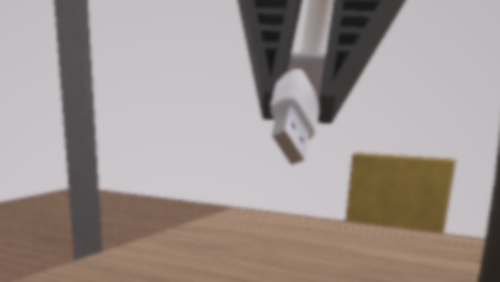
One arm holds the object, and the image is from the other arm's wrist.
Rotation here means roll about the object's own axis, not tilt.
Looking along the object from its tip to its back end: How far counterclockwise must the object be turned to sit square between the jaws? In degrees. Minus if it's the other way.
-31.7
